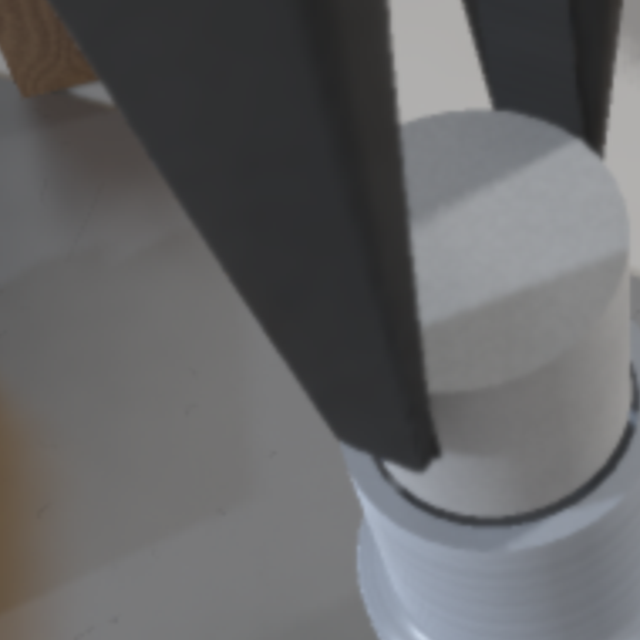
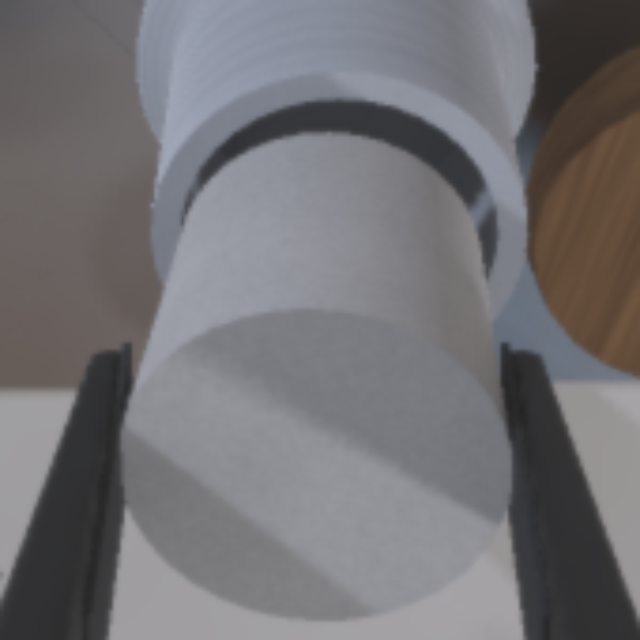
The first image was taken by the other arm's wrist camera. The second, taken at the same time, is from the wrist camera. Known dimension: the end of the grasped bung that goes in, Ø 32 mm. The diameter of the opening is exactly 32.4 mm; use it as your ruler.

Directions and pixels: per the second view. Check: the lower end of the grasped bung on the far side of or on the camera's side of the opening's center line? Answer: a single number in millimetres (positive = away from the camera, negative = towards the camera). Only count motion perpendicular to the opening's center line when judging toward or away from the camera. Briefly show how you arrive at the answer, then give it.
The second view: leading end at [329, 263], opening at [339, 237]
The first view: leading end at [498, 396], opening at [500, 404]
Let g be the gap along the axis, d the offset away from the second view's camera, and s the offset to the right in the second view
s ≈ -1.0 mm
In the second view it looks 2.5 mm out along the axis: 0.56 g + 0.83 d = 2.5
In the first view it looks 0.9 mm out along the axis: 0.54 g - 0.5 d + 0.68 s = 0.9
Solving: g = 3.5 mm, d = 0.6 mm
Answer: 0.6
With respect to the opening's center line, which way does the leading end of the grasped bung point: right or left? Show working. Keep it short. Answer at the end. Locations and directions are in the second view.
Leading end at [329, 263]
30 mm back along its center line: [315, 465]
If it were straight, that would be at [332, 465]
The difference has a component of 17.2 px left
At about 11.64 px/mm, that's 17.2 / 11.64 = 1.5 mm
Its rear end leans asin(1.5 / 30) = 3° that way, so its leading end points right
Answer: right
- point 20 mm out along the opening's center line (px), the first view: [479, 304]
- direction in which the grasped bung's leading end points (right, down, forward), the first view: [0.04, 0.43, 0.90]
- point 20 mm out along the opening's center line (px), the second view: [341, 360]
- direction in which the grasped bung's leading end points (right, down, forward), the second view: [0.05, -0.42, 0.91]
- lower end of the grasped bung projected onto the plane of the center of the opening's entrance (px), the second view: [329, 242]
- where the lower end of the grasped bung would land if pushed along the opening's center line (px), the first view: [501, 412]
